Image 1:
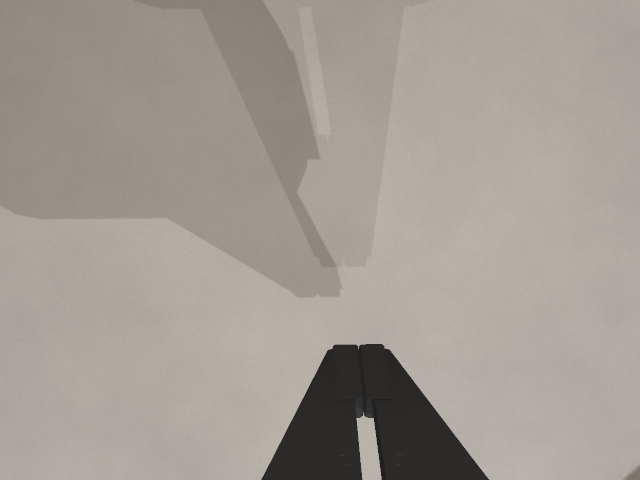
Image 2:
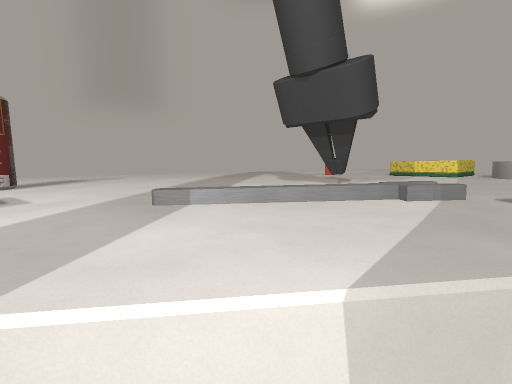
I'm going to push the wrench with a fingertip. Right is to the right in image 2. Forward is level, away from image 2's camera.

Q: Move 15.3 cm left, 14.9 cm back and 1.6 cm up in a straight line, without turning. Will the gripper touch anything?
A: No.
